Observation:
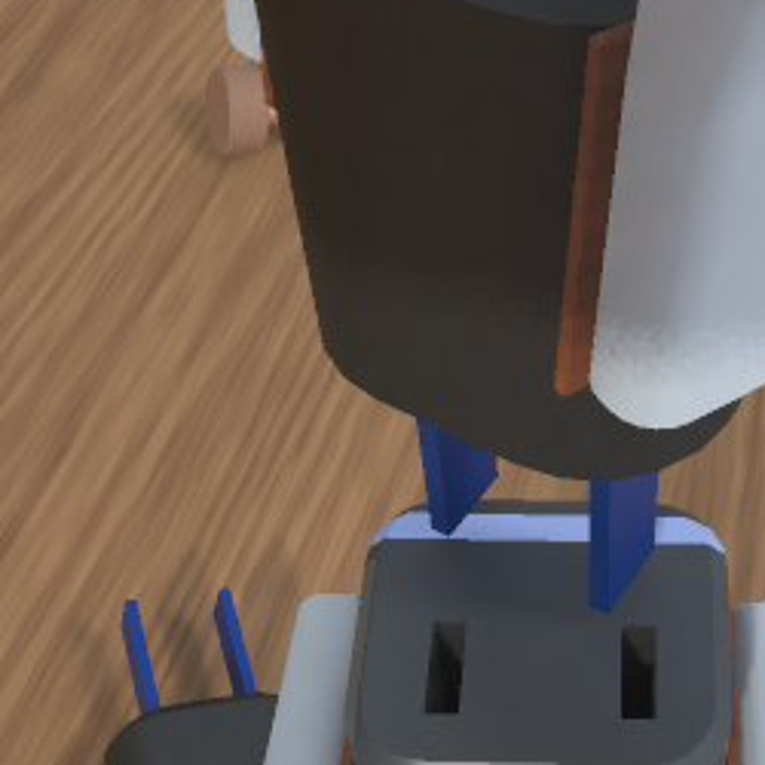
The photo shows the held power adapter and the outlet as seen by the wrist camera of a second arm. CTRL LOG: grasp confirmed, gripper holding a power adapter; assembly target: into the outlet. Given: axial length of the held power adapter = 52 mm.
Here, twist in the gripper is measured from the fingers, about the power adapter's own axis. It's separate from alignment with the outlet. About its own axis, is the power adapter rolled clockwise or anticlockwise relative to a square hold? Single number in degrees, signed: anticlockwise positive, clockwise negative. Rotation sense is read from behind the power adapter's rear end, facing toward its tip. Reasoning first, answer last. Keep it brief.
Across its tip, its midline runs from (456, 501) to (631, 585)
Square in the fingers, that would run from (483, 478) to (605, 610)
So it's rolled about 22° anticlockwise
Answer: 22
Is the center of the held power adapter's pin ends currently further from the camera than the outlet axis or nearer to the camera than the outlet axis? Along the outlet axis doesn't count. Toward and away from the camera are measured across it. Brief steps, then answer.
Tip at (542, 542), outlet at (542, 669)
Gap along the axis ≈ 0.9 mm
Pushed straight in, it lands at (542, 549)
Its miss has a component of 119.2 px further from the camera
Scale that way ≈ 12.33 px/mm
Offset = 119.2 / 12.33 = 9.7 mm
Answer: further
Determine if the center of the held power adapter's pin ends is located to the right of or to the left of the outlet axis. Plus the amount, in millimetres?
0.4 mm right
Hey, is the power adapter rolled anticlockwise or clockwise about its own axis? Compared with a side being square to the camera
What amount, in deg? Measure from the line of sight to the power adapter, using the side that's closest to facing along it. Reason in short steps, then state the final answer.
Across its tip, its midline runs from (456, 501) to (631, 585)
Square to the camera, that would run from (439, 547) to (644, 537)
So it's rolled about 34° clockwise
Answer: 34° clockwise
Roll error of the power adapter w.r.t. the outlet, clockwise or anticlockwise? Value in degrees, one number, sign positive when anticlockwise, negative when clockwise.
-29
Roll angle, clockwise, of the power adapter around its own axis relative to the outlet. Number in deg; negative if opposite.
29
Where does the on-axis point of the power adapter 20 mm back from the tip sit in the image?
(533, 343)
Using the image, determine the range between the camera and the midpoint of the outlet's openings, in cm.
10.3 cm
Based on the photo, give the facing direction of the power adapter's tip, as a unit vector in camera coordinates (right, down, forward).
[0.00, 0.63, 0.78]
